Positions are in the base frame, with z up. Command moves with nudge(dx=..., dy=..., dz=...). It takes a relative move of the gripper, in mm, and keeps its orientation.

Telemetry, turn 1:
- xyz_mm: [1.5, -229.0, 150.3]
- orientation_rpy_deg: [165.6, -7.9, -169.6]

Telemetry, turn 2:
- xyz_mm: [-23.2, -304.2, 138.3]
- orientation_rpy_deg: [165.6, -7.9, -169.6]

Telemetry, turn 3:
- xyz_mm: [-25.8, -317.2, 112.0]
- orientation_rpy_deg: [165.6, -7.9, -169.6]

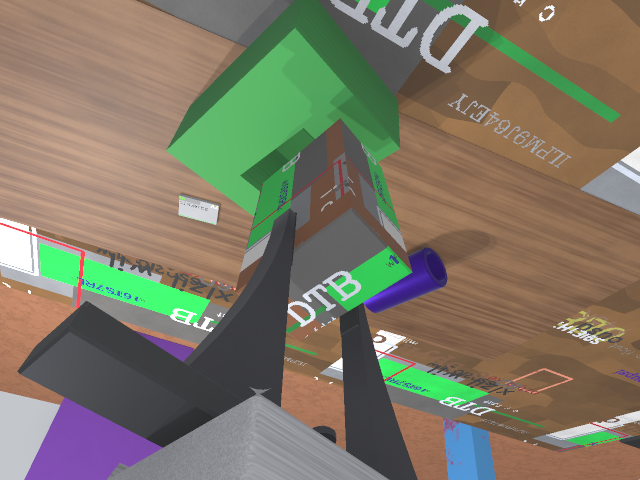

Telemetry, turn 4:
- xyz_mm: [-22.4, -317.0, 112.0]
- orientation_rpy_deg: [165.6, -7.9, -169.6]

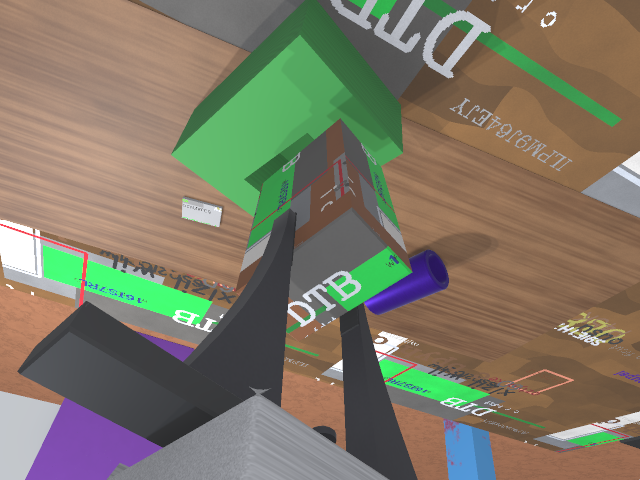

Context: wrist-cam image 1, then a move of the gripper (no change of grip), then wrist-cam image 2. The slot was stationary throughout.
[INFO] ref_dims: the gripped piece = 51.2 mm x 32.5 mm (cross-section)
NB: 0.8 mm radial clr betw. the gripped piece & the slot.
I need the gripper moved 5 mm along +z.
nudge(dx=0.0, dy=0.0, dz=5.0)
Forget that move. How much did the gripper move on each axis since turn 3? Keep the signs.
[3.4, 0.2, 0.0]
